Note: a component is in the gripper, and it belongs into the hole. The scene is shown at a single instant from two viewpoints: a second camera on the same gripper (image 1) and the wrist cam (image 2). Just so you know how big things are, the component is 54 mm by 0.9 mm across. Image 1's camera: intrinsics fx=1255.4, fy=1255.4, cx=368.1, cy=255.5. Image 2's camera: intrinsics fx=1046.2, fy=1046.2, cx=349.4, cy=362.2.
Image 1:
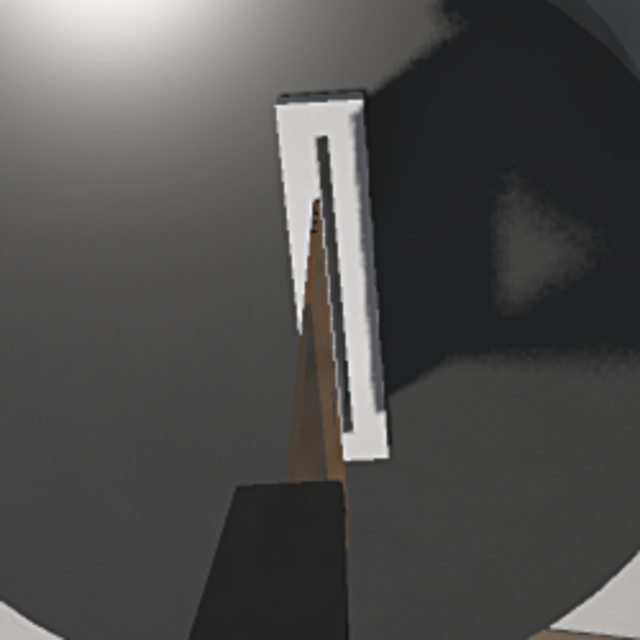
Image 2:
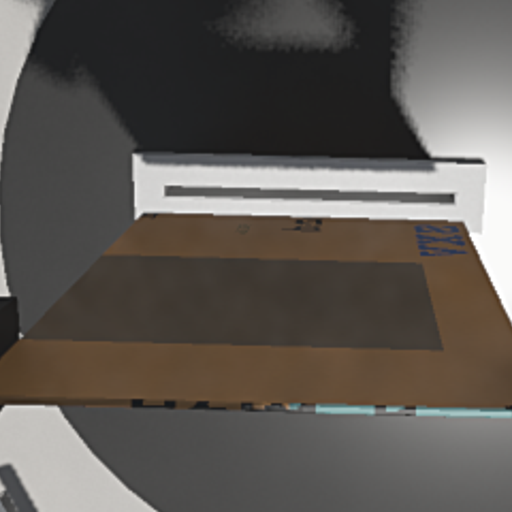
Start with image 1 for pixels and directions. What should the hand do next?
It's lined up and straight, so slide it straight in.
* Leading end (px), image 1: [332, 363]
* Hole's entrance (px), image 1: [335, 294]
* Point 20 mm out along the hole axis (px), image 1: [332, 356]
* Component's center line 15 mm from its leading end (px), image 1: [329, 420]
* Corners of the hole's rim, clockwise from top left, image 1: [315, 140], [328, 139], [353, 430], [342, 431]
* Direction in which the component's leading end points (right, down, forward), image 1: [0.00, -0.44, 0.90]
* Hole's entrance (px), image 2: [309, 195]
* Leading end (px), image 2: [303, 218]
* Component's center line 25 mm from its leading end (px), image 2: [295, 253]
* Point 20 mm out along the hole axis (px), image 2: [304, 216]
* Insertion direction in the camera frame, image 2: [0.00, -0.33, 0.94]
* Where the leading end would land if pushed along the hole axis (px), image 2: [309, 195]
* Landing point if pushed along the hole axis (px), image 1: [335, 293]
